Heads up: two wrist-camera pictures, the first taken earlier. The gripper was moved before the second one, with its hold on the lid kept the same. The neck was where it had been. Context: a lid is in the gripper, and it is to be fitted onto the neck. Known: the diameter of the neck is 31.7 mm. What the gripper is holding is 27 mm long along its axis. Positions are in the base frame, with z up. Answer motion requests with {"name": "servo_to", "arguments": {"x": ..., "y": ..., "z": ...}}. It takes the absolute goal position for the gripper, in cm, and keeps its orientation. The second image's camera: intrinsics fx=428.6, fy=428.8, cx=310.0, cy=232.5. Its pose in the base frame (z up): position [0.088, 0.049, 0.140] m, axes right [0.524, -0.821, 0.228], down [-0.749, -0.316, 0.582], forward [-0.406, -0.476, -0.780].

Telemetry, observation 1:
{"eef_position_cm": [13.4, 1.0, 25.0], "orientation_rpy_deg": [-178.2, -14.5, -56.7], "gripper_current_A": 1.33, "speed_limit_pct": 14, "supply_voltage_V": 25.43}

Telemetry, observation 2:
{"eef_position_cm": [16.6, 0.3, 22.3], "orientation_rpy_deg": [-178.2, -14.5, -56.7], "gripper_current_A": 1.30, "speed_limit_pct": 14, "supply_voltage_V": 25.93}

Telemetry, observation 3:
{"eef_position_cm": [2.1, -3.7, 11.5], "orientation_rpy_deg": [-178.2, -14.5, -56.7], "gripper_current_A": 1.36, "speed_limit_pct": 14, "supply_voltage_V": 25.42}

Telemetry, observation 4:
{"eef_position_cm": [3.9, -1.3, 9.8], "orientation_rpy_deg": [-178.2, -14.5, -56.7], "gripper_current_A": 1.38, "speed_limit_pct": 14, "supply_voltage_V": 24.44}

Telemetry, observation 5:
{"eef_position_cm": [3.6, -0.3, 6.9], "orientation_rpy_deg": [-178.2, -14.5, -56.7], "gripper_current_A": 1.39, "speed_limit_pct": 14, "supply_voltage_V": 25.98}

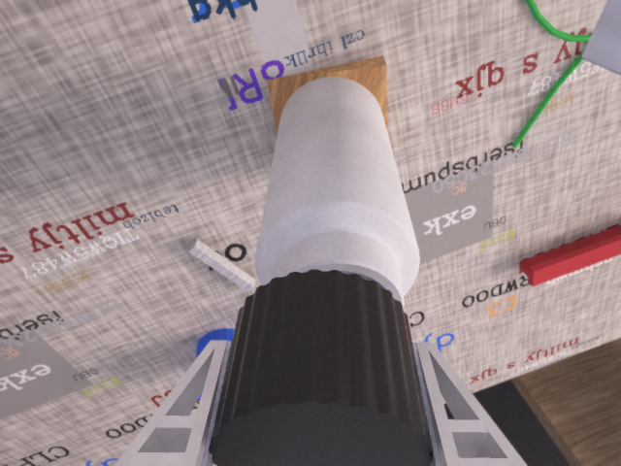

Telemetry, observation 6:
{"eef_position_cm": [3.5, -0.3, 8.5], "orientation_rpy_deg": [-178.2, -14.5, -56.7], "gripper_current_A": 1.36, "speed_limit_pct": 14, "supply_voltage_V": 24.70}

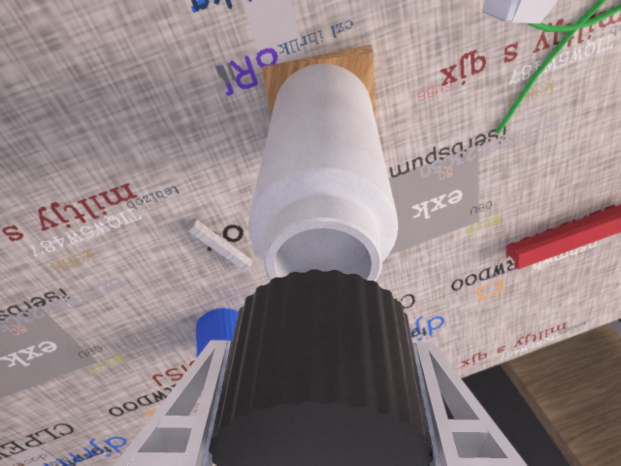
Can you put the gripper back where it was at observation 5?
{"name": "servo_to", "arguments": {"x": 3.6, "y": -0.3, "z": 6.9}}
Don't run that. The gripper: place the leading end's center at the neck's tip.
{"name": "servo_to", "arguments": {"x": 3.6, "y": -1.0, "z": 6.1}}
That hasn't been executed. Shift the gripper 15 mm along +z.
{"name": "servo_to", "arguments": {"x": 3.5, "y": -0.3, "z": 10.0}}
